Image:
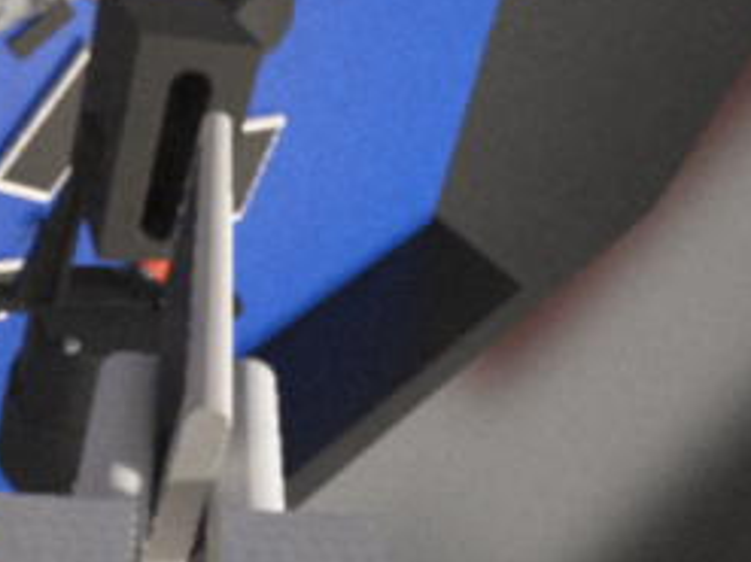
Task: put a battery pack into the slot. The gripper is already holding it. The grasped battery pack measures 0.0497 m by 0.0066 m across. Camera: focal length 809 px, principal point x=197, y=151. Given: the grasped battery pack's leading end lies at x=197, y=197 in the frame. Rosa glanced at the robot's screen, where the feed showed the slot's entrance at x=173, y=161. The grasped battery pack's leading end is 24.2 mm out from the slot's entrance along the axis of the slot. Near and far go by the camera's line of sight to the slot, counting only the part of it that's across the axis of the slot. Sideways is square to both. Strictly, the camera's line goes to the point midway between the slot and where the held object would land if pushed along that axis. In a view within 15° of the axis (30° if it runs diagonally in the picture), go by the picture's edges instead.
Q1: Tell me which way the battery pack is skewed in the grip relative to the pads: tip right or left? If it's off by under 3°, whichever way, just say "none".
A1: none
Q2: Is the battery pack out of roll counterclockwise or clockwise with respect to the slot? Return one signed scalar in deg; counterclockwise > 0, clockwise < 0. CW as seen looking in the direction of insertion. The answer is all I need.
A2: 0
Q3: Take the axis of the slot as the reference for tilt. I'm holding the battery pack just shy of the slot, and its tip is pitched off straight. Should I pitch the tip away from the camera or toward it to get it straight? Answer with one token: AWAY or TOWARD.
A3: TOWARD
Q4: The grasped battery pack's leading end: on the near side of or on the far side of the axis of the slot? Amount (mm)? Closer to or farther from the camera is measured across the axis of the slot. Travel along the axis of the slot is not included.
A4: near side, 1.9 mm
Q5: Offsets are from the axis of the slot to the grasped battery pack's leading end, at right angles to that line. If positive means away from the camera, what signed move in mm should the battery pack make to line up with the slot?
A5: +1.9 mm
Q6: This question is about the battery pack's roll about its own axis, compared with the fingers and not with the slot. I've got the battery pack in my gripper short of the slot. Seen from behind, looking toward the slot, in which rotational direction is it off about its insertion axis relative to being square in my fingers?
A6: Clockwise
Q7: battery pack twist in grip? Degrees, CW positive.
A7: +10°
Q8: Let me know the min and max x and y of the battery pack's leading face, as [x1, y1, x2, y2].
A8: [168, 113, 228, 272]
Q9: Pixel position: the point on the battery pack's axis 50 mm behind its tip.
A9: x=188, y=322
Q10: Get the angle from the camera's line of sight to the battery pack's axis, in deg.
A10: 31°
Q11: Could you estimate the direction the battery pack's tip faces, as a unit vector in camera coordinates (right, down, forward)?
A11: [0.03, -0.46, 0.89]
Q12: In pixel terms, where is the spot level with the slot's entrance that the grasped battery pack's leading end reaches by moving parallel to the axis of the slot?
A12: x=174, y=154
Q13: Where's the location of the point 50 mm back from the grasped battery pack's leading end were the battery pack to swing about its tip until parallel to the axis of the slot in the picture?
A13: x=261, y=318
